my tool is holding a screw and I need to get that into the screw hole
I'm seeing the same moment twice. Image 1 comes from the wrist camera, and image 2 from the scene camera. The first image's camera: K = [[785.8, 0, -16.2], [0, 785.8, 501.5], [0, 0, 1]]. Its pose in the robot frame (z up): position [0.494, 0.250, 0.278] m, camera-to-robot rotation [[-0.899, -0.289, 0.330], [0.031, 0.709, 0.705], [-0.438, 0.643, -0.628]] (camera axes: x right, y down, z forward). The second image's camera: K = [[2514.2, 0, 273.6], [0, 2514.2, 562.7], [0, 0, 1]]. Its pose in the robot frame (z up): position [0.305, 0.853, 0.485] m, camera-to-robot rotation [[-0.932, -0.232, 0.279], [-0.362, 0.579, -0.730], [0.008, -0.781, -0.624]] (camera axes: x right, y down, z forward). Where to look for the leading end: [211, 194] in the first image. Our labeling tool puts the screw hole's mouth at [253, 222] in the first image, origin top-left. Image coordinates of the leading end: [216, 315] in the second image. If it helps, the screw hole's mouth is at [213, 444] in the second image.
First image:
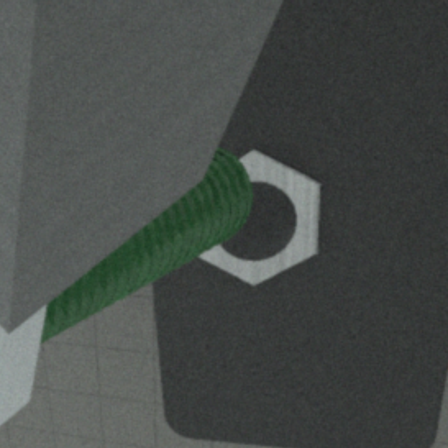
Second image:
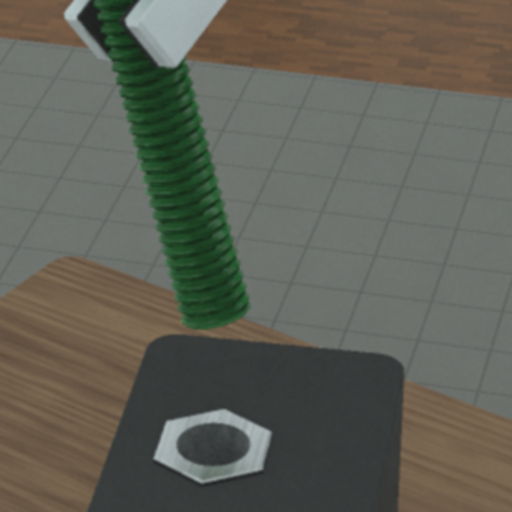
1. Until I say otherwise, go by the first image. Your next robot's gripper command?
Swing the screw's back end 17° to the right, pivoting on its leading end. Shift the screw 11.5 mm to the right and 15.0 mm further from the camera. Then slide it straight in.
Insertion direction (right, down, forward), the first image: [0.44, -0.64, 0.63]
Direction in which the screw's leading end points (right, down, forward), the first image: [0.68, -0.47, 0.56]
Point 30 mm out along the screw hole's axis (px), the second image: [212, 352]
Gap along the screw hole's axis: 29.4 mm
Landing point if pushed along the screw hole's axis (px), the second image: [217, 404]
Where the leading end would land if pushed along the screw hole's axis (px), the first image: [243, 144]
